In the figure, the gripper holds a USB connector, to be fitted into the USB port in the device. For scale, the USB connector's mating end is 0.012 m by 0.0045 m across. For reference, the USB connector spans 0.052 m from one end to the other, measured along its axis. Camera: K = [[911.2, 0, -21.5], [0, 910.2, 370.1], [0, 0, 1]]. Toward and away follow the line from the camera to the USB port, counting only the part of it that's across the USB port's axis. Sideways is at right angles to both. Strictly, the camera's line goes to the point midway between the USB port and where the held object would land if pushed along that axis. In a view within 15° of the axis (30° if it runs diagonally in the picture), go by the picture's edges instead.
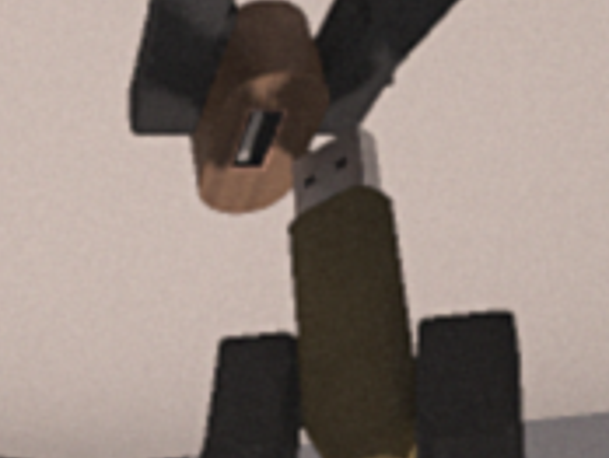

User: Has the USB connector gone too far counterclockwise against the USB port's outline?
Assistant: No
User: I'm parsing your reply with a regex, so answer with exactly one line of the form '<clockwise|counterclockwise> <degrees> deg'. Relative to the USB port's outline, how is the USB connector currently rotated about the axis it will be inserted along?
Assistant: clockwise 35 deg
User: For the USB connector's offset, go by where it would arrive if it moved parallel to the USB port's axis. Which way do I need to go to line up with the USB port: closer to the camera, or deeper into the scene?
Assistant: Closer to the camera.
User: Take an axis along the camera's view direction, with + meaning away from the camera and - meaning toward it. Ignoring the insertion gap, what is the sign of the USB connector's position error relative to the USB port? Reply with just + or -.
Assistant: +
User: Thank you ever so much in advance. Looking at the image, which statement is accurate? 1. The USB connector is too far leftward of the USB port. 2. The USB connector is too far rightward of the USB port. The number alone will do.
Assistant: 2
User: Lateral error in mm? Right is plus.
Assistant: 10.2 mm
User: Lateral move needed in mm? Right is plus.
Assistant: -10.2 mm
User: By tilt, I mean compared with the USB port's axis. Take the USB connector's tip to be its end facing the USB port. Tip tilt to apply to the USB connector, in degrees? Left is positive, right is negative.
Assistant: +6°
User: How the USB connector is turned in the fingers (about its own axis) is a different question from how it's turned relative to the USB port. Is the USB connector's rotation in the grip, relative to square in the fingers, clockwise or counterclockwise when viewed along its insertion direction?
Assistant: Counterclockwise
